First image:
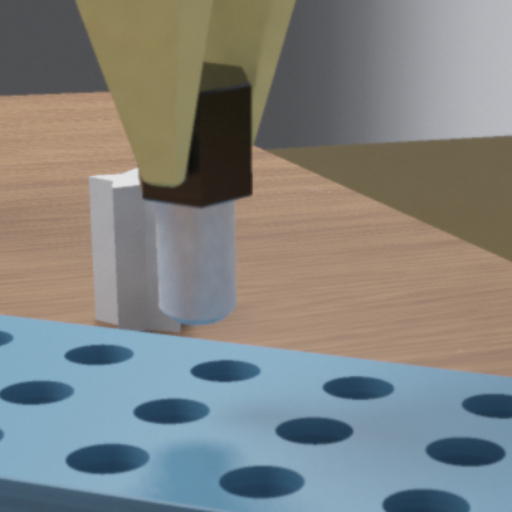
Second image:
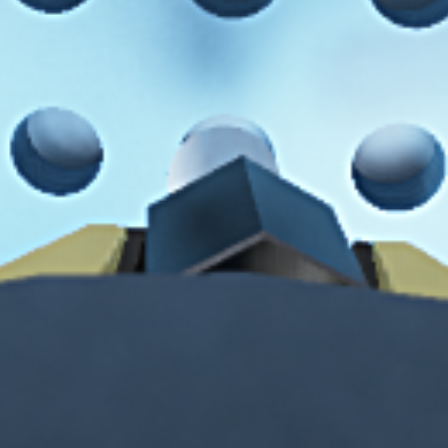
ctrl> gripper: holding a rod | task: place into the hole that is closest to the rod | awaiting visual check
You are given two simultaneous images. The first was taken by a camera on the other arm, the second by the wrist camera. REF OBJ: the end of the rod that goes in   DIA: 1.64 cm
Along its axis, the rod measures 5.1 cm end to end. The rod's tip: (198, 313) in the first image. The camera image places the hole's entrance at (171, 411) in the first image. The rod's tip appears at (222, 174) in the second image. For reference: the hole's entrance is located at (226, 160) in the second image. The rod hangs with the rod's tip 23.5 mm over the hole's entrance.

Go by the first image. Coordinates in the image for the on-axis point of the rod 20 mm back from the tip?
(195, 225)

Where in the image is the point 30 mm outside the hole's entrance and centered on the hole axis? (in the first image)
(167, 280)

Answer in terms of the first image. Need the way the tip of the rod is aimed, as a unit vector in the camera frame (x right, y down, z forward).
[-0.04, 0.87, 0.49]

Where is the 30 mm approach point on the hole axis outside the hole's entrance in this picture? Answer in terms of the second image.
(216, 236)

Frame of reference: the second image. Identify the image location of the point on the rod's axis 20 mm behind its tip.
(233, 227)

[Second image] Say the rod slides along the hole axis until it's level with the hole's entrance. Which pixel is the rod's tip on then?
(229, 121)

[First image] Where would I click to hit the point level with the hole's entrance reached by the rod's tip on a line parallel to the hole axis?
(200, 415)

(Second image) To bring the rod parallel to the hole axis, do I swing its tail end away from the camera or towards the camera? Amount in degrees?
4° away

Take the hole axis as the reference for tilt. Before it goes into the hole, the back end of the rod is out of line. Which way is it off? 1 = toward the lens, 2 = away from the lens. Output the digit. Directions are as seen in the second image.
1

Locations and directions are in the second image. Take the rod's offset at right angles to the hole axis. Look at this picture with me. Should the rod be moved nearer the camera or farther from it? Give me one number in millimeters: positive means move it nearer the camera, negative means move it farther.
-7 mm

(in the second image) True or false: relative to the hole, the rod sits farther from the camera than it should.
False
